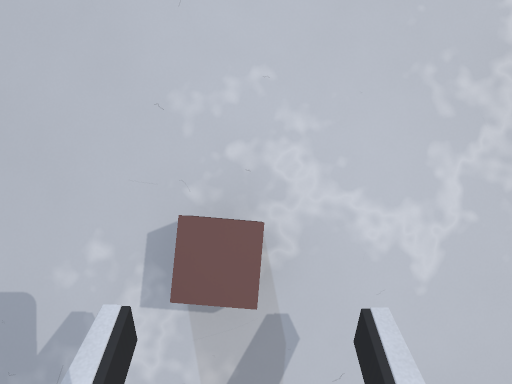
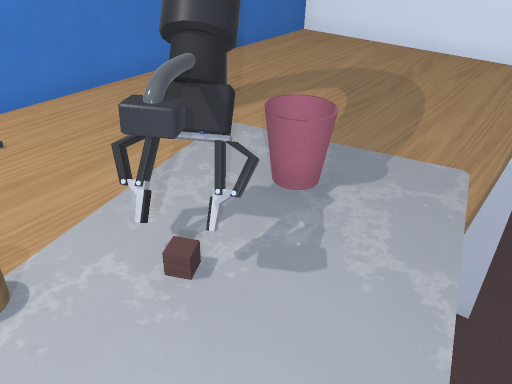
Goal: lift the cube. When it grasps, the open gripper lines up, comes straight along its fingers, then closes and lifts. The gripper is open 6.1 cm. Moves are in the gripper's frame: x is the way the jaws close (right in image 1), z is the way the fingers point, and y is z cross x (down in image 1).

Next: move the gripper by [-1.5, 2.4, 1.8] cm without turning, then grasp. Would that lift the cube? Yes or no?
No

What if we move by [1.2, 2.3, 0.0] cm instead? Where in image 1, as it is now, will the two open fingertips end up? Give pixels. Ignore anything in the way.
[184, 375] and [382, 376]

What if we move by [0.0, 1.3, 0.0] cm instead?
[140, 352] and [349, 354]
